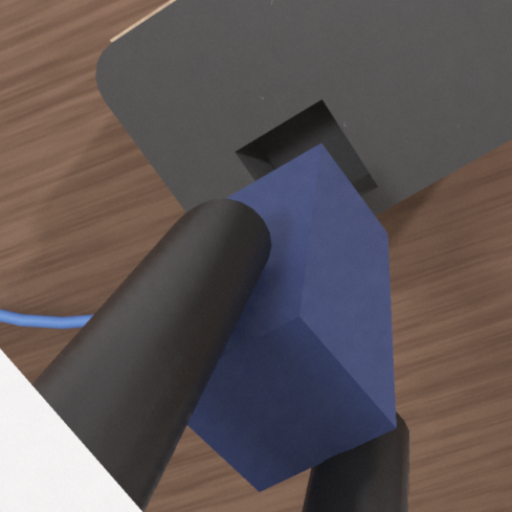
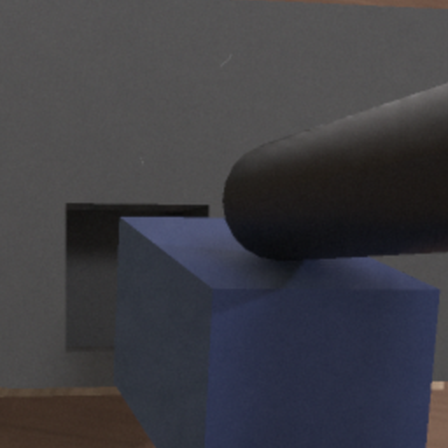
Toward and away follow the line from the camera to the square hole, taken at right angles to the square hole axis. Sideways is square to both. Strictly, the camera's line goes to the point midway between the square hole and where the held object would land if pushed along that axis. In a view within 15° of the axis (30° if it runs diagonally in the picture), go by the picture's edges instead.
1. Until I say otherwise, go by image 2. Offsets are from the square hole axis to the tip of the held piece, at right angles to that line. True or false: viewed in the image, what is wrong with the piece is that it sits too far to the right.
True

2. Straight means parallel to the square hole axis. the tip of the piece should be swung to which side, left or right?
left

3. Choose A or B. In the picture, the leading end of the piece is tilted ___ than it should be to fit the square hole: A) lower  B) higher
B

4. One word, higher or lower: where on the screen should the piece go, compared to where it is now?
higher

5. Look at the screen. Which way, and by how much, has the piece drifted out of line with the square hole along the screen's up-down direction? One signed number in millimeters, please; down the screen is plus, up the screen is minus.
+3.5 mm

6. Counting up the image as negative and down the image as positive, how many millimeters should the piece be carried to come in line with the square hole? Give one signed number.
-3.5 mm
